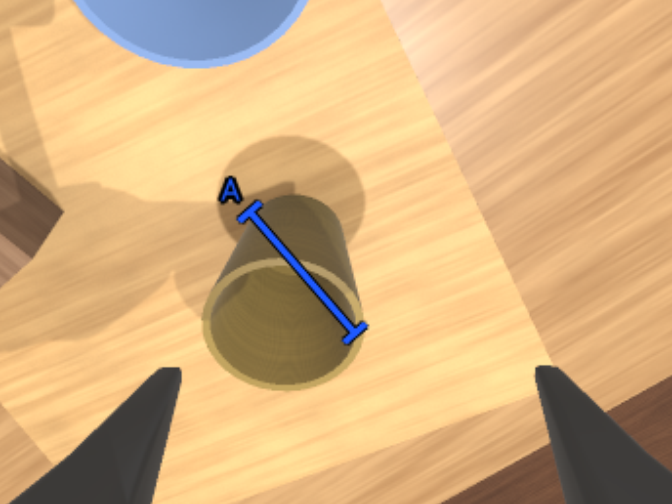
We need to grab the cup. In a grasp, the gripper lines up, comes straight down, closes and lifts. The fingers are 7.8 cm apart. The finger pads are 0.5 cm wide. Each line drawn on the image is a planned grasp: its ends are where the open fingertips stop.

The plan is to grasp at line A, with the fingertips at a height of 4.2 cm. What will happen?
It's held firmly, and lifts cleanly.
